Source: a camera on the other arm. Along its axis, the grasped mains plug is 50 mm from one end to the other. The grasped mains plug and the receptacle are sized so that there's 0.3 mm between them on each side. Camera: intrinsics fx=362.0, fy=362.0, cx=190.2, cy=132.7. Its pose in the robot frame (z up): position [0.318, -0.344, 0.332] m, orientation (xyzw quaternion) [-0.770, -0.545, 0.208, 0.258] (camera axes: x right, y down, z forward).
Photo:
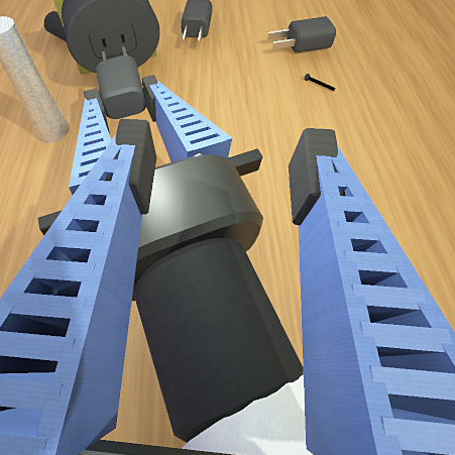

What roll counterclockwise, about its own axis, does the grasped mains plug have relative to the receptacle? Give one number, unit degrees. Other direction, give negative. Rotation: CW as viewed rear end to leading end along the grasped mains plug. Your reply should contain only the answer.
4
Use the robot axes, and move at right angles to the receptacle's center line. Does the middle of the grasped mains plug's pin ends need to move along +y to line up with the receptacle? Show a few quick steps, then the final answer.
Move right ≈ 1.9 mm, along [0.00, 1.00, 0.06]
Move farther from the camera ≈ 3.5 mm, along [0.00, 0.06, -1.00]
y: 1.9 × 1.0 + 3.5 × 0.06 = 2.1 mm
Answer: Yes
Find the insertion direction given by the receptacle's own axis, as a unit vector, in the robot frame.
[-1.00, 0.00, 0.00]
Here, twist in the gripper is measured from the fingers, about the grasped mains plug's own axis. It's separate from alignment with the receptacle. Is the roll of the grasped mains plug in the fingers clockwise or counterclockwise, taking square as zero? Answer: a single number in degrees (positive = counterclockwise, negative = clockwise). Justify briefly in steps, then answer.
Across its leading end, its midline runs from (103, 55) to (125, 49)
Square in the fingers, that would run from (103, 54) to (125, 51)
So it's rolled about 8° counterclockwise
Answer: 8
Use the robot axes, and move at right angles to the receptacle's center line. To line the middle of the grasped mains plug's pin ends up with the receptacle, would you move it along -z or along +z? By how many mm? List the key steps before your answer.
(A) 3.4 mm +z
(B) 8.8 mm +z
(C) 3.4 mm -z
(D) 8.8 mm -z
Move right ≈ 1.9 mm, along [0.00, 1.00, 0.06]
Move farther from the camera ≈ 3.5 mm, along [0.00, 0.06, -1.00]
z: 1.9 × 0.06 + 3.5 × -1.0 = -3.4 mm
Answer: C
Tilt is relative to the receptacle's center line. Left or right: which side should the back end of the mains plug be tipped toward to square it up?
Right
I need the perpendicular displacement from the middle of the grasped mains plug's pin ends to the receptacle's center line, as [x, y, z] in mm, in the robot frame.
[0.0, 2.1, -3.4]
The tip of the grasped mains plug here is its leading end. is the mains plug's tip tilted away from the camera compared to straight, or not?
yes
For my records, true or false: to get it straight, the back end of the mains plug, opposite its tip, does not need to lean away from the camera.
False
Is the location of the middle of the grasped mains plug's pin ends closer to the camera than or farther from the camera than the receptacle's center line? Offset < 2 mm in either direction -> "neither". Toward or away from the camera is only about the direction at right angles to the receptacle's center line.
Closer
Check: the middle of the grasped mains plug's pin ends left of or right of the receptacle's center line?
Left
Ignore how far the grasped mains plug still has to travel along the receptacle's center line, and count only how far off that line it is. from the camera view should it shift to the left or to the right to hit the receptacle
to the right
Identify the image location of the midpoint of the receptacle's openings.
(113, 40)
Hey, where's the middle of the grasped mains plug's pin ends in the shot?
(114, 52)
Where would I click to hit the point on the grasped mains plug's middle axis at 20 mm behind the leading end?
(118, 72)
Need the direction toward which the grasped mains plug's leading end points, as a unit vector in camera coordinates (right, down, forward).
[-0.25, -0.72, 0.65]
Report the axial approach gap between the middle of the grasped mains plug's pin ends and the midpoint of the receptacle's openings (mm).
17.0
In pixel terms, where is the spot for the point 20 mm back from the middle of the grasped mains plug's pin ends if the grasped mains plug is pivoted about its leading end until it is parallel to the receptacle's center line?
(120, 72)
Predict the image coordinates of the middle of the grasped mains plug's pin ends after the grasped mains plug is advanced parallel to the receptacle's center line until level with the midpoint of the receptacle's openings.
(109, 37)
